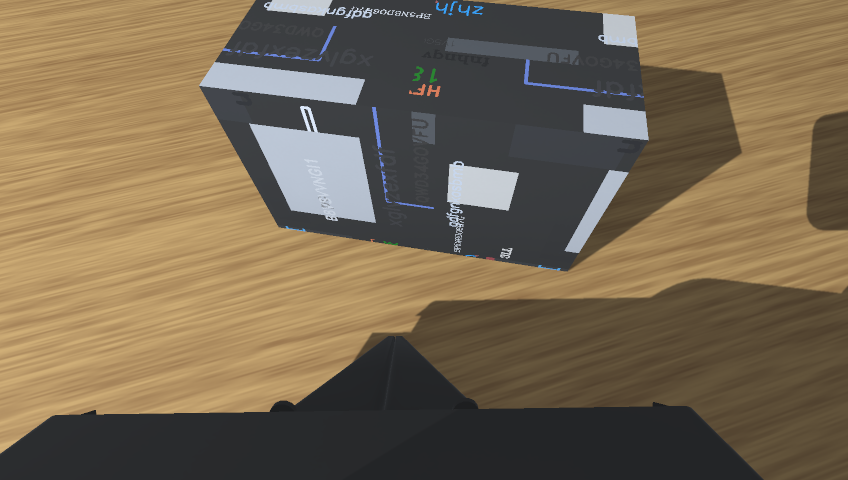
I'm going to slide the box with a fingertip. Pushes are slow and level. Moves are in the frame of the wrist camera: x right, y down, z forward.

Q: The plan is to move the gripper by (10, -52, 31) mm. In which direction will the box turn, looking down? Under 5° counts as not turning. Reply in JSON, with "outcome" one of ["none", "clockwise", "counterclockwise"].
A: {"outcome": "none"}

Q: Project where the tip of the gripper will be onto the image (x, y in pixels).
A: (427, 189)

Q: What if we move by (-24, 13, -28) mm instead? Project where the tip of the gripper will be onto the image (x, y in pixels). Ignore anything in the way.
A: (292, 421)
